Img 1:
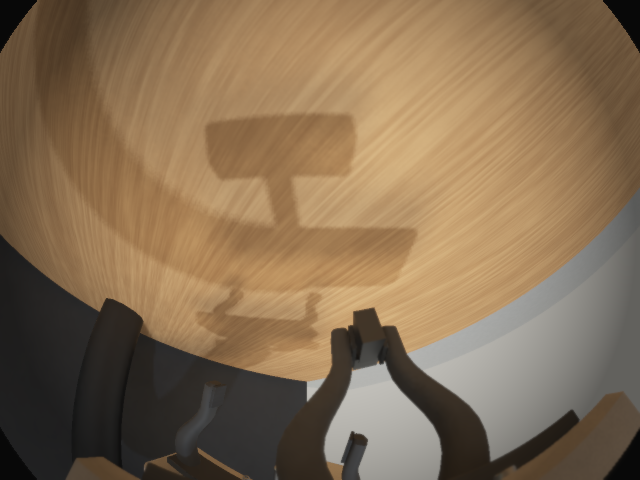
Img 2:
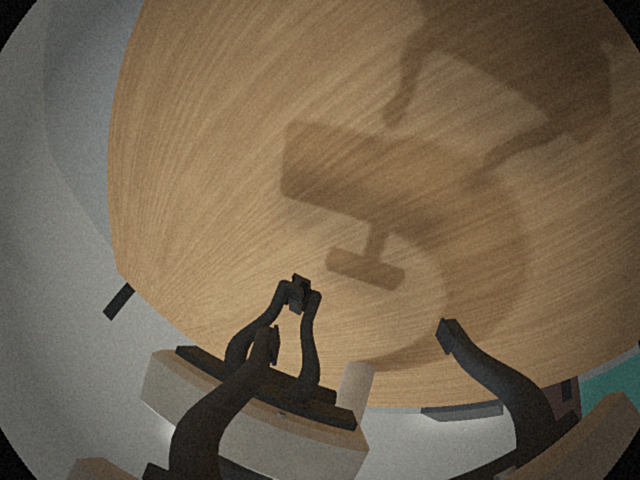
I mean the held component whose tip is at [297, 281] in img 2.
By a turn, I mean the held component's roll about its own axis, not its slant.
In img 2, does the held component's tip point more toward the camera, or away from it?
Toward
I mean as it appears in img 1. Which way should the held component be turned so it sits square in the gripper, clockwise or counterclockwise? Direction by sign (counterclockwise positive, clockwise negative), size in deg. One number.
-8.6
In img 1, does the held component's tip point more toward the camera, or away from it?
Away
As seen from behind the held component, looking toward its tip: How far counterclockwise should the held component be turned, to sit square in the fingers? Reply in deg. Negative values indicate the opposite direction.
-8.6
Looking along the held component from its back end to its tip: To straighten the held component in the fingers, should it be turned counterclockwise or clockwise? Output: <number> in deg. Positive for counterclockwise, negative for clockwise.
-8.6
